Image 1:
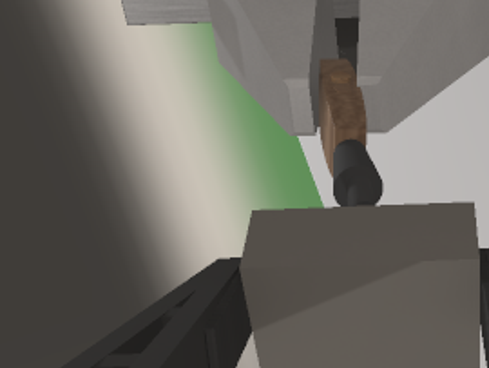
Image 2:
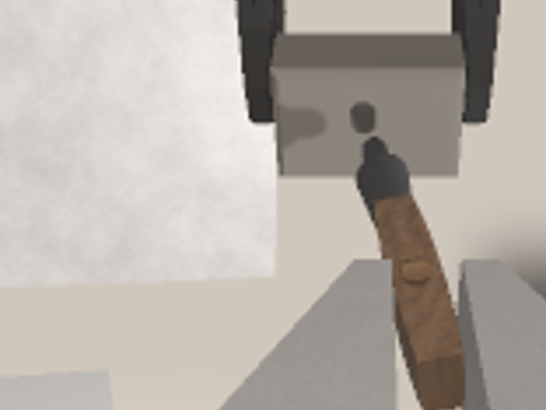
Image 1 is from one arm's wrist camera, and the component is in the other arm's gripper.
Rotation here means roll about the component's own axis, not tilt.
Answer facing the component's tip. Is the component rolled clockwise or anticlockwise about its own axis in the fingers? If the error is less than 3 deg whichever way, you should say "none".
Clockwise
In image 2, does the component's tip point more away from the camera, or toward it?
Away
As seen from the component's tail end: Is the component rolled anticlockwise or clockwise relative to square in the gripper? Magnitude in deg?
Anticlockwise, 7 deg
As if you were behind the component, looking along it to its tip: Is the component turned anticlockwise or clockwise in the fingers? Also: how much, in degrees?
Anticlockwise, 7 deg
